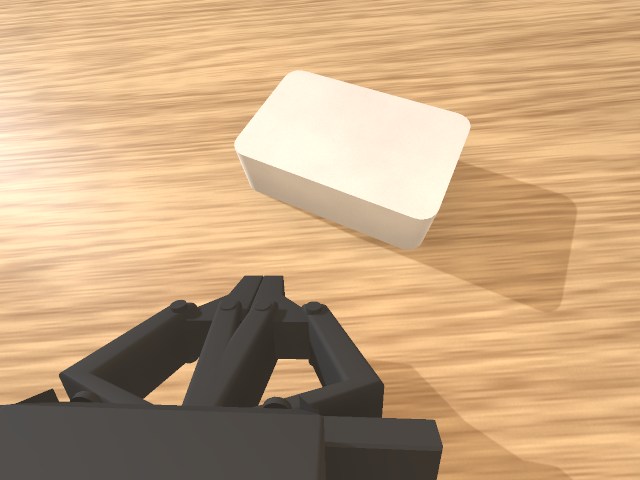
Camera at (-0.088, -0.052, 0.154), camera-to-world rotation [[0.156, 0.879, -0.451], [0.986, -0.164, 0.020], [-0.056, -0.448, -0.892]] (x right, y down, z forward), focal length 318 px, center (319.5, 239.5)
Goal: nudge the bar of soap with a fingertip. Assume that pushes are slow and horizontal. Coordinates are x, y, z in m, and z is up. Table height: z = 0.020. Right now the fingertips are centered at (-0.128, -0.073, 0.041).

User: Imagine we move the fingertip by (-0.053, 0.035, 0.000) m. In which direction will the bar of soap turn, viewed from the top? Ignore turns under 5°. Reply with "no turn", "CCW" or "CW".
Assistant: no turn

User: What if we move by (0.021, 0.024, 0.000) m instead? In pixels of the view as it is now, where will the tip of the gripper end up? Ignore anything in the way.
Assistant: (339, 337)
